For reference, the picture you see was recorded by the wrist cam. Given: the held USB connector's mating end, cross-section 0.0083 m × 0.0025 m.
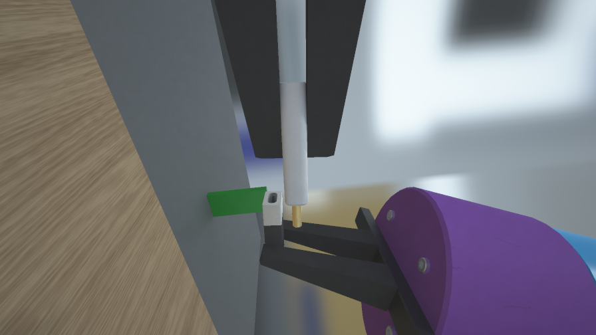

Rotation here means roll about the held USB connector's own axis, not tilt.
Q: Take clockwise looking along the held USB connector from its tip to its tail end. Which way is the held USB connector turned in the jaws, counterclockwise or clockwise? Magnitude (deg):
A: 0°
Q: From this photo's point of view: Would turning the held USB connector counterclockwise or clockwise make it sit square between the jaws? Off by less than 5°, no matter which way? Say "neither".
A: neither
